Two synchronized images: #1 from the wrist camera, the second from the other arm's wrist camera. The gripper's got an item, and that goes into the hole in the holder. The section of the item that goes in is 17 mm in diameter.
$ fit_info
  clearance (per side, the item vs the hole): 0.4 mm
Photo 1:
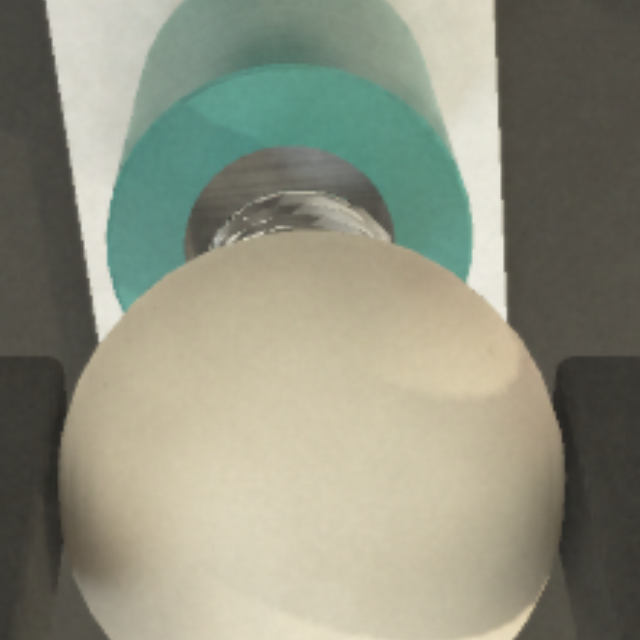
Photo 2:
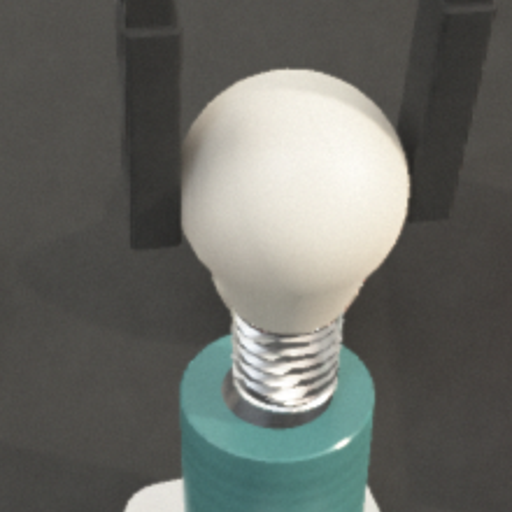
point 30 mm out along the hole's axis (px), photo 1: (295, 395)
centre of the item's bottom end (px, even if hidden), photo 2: (285, 379)
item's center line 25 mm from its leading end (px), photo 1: (306, 408)
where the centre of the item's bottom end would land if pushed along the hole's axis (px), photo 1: (299, 266)
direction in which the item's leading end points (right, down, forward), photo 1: [0.00, -0.47, 0.88]
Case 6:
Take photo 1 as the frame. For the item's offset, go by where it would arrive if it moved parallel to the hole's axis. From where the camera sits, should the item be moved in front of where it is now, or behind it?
in front
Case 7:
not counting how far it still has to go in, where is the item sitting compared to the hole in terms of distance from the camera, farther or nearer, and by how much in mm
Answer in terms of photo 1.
farther, 2 mm
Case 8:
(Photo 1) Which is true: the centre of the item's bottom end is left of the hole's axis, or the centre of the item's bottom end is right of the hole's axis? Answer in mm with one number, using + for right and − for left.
1
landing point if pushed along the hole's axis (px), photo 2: (284, 395)
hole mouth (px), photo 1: (289, 248)
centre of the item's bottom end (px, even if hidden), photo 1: (300, 282)
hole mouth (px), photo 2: (277, 389)
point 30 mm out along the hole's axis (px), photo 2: (282, 240)
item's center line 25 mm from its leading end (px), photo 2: (289, 254)
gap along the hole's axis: 4 mm
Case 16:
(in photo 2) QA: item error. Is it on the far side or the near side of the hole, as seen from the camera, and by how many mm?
Near side, 1 mm
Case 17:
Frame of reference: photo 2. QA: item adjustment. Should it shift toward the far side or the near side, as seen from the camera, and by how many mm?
Far side, 1 mm
